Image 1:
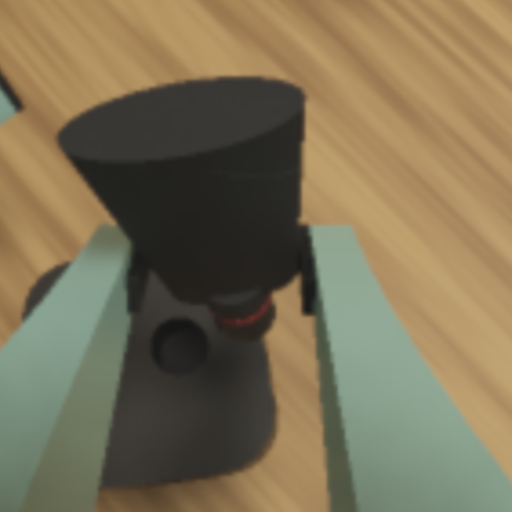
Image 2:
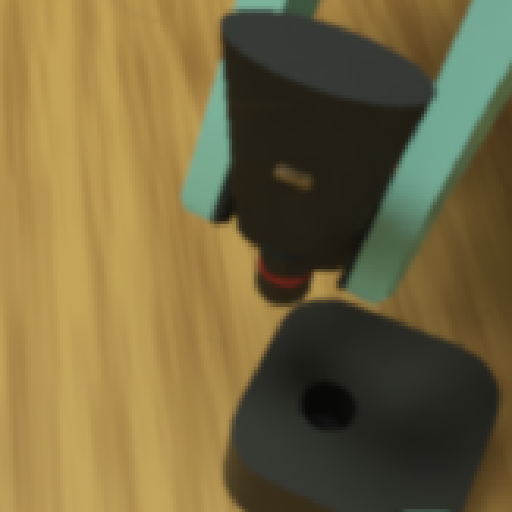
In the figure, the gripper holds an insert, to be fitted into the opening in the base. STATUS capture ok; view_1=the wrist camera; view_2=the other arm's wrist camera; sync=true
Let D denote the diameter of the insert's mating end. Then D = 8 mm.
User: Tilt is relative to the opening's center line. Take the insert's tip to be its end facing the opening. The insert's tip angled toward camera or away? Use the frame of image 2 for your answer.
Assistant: away
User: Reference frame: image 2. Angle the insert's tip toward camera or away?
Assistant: toward
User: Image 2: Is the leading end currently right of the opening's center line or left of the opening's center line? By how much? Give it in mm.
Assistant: Left, 11 mm
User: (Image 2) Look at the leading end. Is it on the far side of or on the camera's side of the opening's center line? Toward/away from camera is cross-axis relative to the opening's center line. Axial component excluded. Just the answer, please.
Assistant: Far side
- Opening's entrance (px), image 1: (179, 346)
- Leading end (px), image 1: (245, 314)
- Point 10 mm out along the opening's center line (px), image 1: (169, 335)
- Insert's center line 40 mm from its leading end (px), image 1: (194, 162)
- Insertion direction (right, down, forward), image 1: [0.02, 0.39, 0.92]
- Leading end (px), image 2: (282, 282)
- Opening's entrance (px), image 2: (328, 406)
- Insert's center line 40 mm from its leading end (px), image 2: (316, 106)
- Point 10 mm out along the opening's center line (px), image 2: (339, 373)
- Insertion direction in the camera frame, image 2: [0.00, 0.49, 0.87]
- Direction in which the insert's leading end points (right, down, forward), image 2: [0.06, 0.34, 0.94]
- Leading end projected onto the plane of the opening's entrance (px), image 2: (263, 370)
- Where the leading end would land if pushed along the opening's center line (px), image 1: (256, 342)
